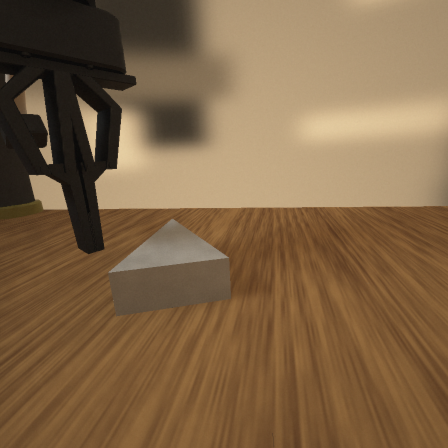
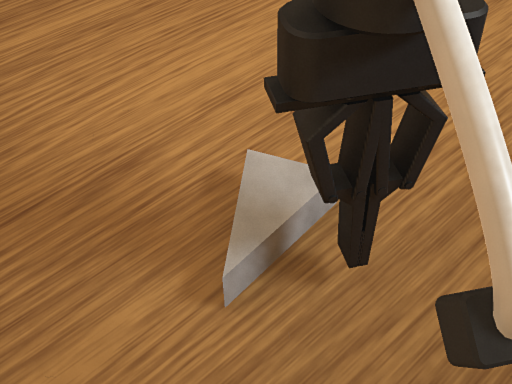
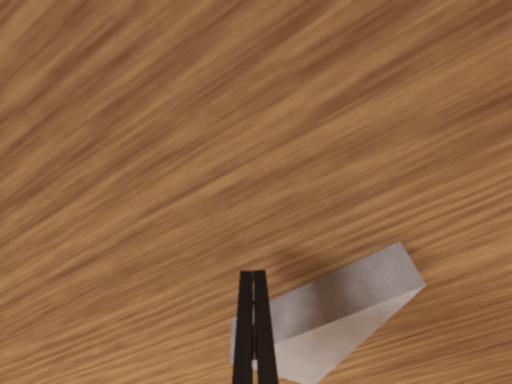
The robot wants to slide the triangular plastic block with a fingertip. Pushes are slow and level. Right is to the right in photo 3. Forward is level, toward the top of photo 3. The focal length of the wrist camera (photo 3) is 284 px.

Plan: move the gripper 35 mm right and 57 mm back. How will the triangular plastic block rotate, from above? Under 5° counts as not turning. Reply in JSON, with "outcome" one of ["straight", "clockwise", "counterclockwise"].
{"outcome": "straight"}

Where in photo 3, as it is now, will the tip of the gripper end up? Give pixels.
[312, 342]

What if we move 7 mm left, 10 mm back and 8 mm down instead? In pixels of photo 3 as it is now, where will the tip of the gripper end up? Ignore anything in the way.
[239, 283]

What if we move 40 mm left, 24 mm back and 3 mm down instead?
[177, 308]

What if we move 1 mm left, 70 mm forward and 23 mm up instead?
[248, 194]

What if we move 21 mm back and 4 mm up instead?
[253, 316]
